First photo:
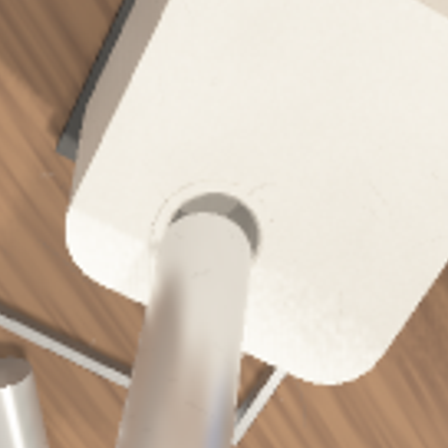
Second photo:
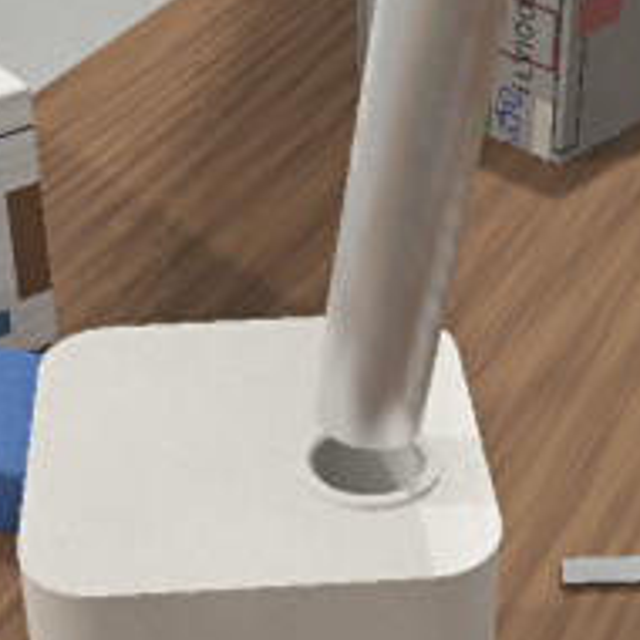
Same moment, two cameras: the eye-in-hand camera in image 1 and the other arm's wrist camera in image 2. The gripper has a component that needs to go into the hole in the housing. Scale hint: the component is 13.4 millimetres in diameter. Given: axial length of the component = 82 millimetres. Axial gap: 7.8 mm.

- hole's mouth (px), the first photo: [212, 241]
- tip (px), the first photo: [204, 255]
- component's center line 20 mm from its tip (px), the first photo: [192, 331]
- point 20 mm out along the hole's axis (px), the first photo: [217, 299]
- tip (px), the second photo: [367, 413]
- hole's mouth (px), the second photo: [368, 457]
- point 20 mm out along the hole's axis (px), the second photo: [368, 319]
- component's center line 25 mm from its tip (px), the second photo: [400, 236]
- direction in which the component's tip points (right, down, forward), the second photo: [-0.12, 0.83, 0.55]
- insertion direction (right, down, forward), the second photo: [0.02, 0.85, 0.52]
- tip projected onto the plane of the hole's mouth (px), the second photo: [367, 465]
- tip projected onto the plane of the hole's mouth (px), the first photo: [203, 234]

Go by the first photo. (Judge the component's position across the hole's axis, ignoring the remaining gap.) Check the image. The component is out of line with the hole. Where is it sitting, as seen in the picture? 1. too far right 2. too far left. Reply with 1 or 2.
2

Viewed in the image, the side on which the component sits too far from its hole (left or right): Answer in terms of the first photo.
Left

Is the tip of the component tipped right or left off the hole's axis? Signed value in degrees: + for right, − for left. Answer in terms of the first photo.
6

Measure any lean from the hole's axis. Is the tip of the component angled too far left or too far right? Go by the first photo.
Too far right

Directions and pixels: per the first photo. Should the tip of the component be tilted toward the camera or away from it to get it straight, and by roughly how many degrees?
Away from the camera, 5°

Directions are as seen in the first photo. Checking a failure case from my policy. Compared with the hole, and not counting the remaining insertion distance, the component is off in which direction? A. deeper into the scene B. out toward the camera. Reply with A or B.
B

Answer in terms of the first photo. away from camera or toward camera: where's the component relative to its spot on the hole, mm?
toward camera, 1.1 mm

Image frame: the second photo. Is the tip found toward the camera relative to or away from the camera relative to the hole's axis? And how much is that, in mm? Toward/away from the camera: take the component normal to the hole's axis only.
1.7 mm toward

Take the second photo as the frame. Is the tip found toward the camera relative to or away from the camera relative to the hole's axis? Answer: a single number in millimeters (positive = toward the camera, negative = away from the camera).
1.7
